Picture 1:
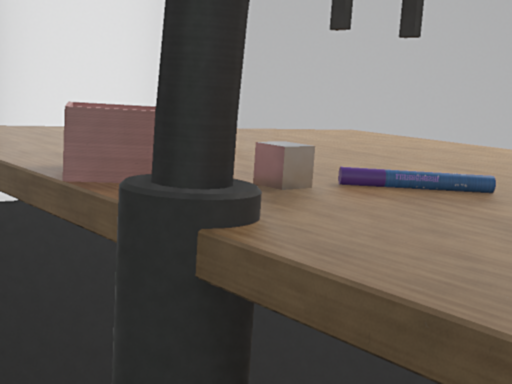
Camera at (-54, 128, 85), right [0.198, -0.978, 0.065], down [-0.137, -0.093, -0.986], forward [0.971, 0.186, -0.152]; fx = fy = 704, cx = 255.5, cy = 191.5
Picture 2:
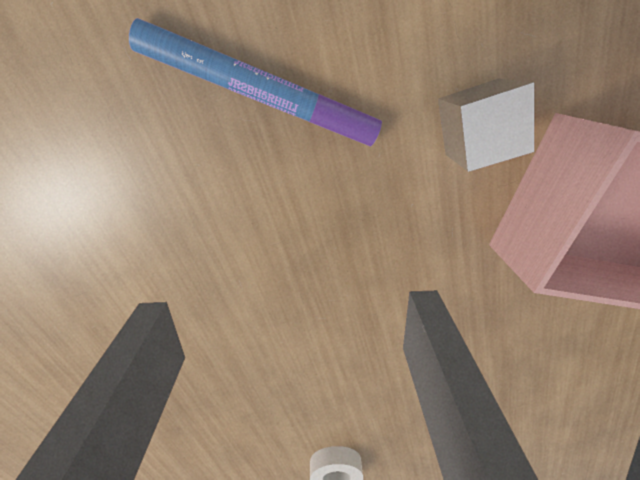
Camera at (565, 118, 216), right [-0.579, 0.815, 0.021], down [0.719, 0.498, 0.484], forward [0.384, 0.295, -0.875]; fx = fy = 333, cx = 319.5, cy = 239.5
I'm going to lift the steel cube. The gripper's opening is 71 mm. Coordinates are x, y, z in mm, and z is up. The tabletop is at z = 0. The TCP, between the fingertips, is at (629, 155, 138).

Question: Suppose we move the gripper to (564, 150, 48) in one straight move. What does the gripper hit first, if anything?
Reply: Nothing
